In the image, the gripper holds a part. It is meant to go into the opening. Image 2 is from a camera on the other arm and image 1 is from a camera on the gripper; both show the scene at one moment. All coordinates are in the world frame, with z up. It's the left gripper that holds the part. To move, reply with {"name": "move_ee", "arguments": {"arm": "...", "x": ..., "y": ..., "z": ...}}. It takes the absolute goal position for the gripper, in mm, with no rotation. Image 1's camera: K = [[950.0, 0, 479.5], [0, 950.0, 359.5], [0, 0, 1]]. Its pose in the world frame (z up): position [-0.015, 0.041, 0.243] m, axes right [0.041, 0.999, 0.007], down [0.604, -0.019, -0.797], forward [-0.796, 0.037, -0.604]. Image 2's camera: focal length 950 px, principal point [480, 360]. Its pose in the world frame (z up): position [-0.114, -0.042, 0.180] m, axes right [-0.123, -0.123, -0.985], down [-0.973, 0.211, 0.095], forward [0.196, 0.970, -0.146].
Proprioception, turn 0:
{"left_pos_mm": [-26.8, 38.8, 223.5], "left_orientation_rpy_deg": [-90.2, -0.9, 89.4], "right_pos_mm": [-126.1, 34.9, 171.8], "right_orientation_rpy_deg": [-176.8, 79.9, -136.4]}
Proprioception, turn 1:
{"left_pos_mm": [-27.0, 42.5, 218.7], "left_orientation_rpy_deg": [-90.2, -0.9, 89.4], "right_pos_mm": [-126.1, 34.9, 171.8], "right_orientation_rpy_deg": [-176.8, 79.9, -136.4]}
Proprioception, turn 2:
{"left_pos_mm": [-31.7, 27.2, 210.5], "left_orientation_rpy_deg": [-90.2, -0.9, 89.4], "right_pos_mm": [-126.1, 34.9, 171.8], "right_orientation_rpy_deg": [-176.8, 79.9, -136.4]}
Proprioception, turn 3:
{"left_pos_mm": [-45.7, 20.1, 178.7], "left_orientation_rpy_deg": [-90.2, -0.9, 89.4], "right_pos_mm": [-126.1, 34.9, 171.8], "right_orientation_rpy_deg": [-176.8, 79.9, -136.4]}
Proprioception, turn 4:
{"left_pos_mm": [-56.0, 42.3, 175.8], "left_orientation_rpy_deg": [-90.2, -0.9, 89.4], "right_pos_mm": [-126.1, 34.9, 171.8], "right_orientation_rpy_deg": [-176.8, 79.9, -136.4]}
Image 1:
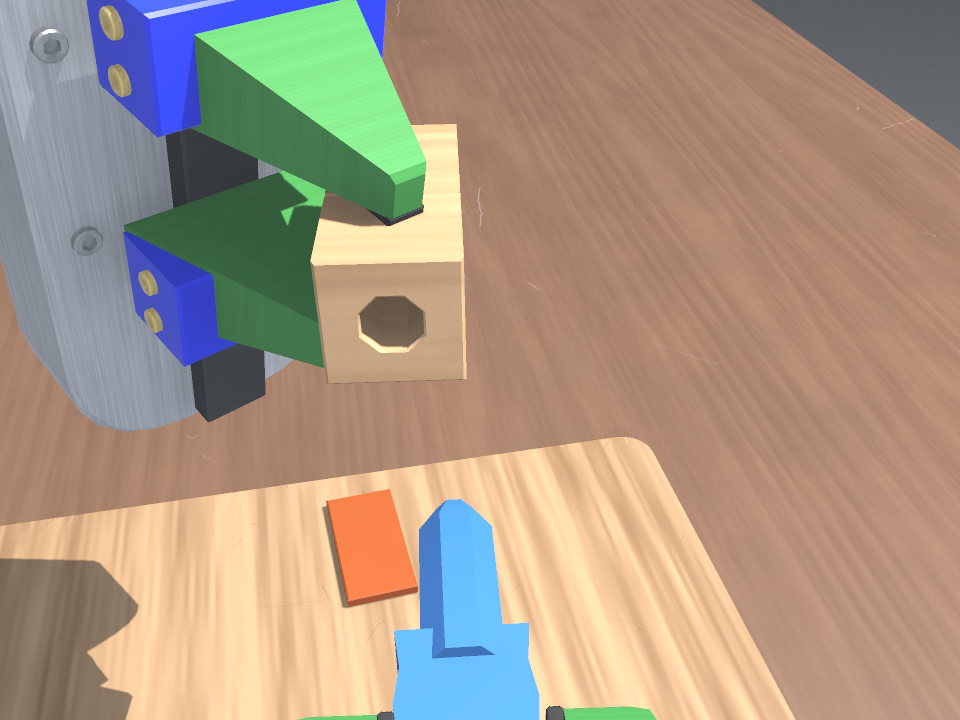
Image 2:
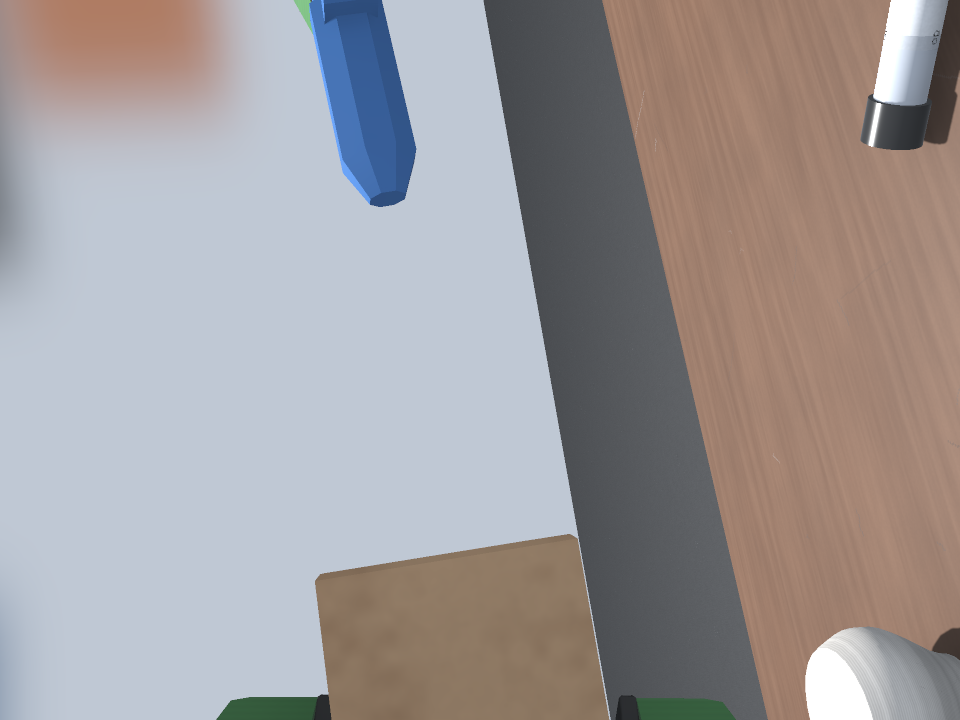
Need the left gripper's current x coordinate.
-56.0 mm
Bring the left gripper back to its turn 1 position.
{"name": "move_ee", "arguments": {"arm": "left", "x": -27.0, "y": 42.5, "z": 218.7}}
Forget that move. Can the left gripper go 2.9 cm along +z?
{"name": "move_ee", "arguments": {"arm": "left", "x": -56.0, "y": 42.3, "z": 204.8}}
